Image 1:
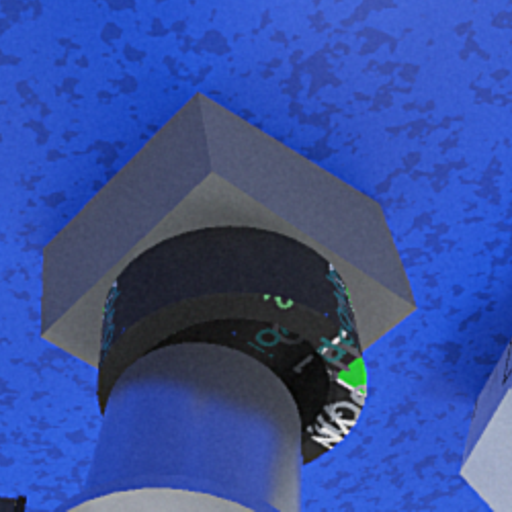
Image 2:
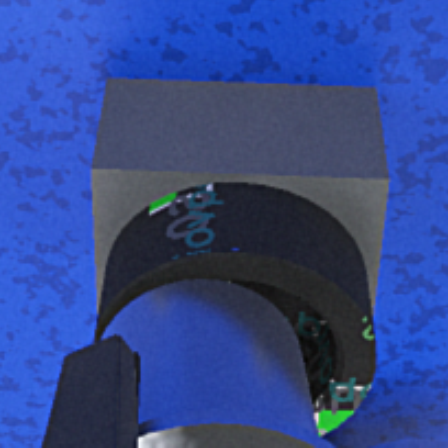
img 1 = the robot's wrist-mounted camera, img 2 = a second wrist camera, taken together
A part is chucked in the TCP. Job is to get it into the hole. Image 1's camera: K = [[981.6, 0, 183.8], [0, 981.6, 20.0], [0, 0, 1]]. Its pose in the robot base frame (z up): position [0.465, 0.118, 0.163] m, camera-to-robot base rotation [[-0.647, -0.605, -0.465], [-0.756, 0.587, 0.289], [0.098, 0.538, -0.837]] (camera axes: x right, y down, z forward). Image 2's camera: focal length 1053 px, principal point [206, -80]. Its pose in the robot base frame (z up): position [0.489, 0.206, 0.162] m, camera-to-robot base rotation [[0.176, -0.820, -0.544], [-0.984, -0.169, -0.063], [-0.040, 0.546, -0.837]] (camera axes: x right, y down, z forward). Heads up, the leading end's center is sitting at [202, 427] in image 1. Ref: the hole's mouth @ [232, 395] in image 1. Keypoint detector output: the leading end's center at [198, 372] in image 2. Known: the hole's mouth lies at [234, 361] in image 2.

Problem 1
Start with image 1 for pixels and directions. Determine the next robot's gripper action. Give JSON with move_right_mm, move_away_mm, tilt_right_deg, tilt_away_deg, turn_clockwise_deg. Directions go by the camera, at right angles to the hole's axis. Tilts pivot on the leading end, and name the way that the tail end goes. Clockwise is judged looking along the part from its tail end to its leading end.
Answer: {"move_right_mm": 4.3, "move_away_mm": -2.3, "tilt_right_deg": 6, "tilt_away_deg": 12, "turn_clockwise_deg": 0}
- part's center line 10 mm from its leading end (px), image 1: [195, 480]
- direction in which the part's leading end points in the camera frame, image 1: [0.11, -0.28, 0.95]
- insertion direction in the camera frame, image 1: [-0.01, -0.48, 0.88]
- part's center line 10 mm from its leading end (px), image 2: [201, 426]
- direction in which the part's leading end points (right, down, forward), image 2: [-0.05, -0.24, 0.97]
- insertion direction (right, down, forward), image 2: [0.04, -0.44, 0.89]
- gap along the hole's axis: 3.3 mm
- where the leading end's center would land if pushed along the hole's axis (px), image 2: [199, 351]
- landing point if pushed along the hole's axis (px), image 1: [201, 408]
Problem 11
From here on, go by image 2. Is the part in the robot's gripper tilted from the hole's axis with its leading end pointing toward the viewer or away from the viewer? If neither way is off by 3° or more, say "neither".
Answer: away
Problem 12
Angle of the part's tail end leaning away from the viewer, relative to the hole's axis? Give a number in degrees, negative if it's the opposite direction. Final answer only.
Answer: -13
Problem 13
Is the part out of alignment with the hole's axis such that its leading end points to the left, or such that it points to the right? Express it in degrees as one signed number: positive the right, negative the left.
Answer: -5
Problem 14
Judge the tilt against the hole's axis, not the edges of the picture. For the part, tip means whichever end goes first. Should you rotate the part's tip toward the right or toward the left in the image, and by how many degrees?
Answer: Toward the right, 5°
